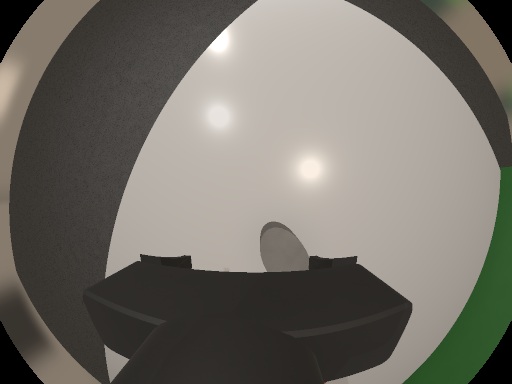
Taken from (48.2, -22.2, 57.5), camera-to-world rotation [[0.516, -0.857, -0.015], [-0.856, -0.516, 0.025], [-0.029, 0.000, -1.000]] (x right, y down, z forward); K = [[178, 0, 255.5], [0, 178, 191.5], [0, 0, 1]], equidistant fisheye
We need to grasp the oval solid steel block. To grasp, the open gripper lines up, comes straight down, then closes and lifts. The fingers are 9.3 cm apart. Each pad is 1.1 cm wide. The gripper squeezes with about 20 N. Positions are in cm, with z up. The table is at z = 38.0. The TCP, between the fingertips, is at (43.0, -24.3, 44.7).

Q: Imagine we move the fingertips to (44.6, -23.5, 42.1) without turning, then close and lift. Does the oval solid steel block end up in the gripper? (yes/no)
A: no

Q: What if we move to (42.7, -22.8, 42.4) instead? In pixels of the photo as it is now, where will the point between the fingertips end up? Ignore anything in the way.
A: (234, 248)

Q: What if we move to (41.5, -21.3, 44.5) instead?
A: (206, 258)

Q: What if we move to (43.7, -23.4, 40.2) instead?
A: (248, 236)

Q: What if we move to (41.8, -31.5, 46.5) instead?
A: (319, 321)

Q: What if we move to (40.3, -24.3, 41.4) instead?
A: (237, 271)

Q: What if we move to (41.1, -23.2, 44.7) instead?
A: (226, 275)

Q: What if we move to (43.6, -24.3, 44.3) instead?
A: (253, 256)
